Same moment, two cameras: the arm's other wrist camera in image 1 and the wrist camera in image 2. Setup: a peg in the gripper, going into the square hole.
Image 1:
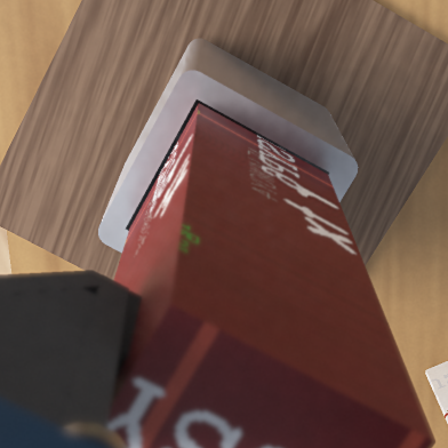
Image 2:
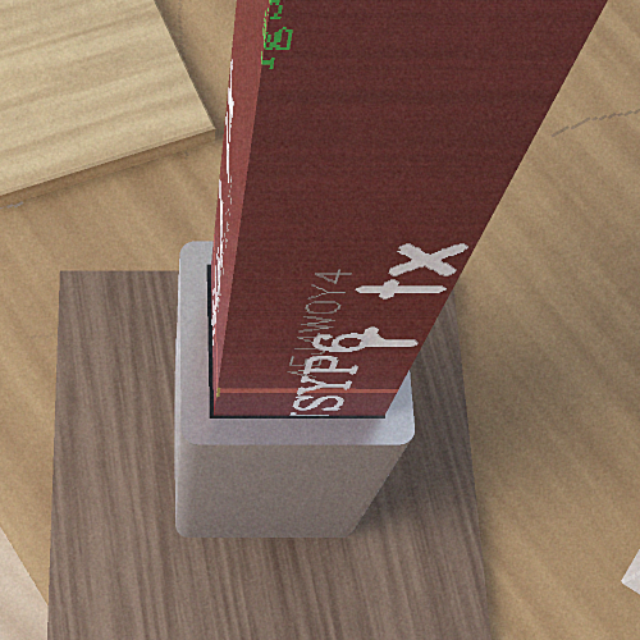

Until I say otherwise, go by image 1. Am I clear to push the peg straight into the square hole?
Yes. It's lined up and straight, so push it straight in.
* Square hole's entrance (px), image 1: [226, 201]
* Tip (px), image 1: [227, 202]
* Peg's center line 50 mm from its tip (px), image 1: [228, 297]
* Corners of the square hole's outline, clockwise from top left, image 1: [196, 98], [329, 172], [254, 297], [125, 228]
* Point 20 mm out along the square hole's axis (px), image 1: [226, 232]
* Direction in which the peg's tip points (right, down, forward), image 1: [0.02, -0.32, 0.95]
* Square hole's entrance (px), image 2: [293, 339]
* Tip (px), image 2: [295, 338]
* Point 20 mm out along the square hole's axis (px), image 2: [311, 273]
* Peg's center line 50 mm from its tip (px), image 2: [352, 134]
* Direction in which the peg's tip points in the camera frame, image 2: [0.00, 0.32, 0.95]
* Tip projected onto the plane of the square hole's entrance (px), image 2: [295, 339]
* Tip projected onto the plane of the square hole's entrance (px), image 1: [227, 201]
